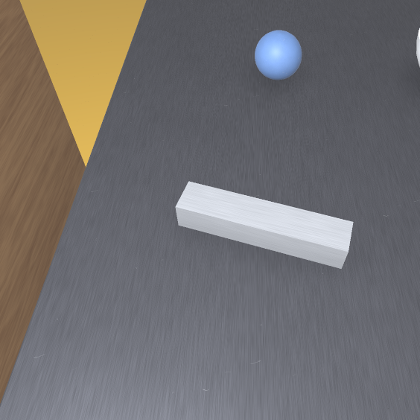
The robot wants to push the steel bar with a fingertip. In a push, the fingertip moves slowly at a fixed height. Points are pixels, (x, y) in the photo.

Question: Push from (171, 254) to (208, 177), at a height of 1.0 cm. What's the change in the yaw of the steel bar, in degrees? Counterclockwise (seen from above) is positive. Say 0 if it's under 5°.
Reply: -33
